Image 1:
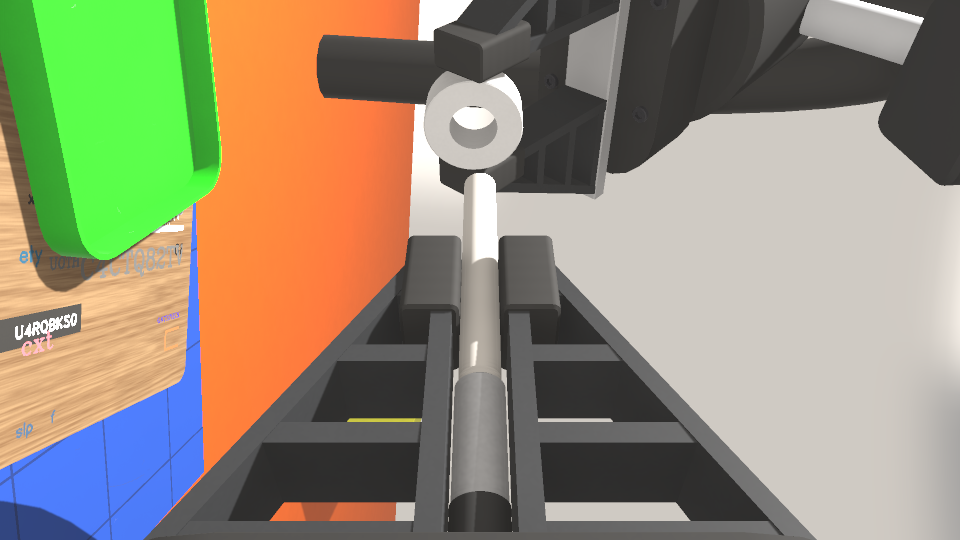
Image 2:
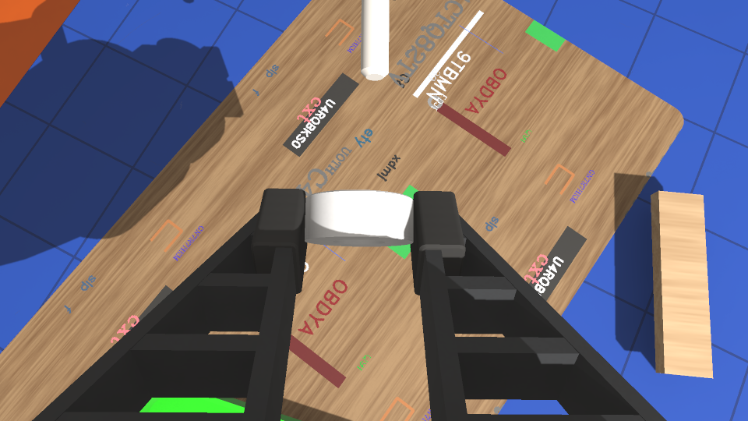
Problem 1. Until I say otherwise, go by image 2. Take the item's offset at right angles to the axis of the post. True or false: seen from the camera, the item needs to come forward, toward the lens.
True
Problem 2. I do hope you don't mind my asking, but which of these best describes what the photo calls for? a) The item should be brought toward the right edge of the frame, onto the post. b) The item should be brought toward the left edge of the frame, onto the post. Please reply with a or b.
a
